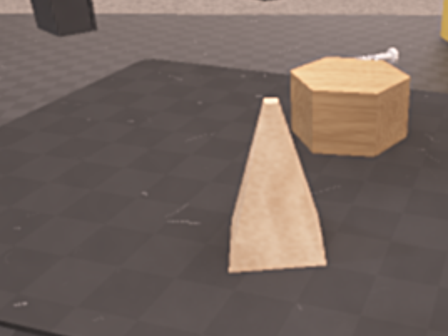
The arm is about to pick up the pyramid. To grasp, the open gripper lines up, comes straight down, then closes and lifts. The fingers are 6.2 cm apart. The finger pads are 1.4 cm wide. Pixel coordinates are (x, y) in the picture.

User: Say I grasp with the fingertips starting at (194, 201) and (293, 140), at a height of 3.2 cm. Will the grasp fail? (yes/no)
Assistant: yes
